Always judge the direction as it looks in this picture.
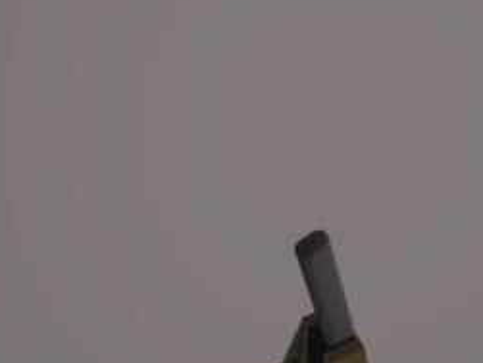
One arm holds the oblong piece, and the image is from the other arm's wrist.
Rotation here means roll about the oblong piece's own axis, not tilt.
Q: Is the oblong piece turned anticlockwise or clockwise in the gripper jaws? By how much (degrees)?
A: anticlockwise, 8°
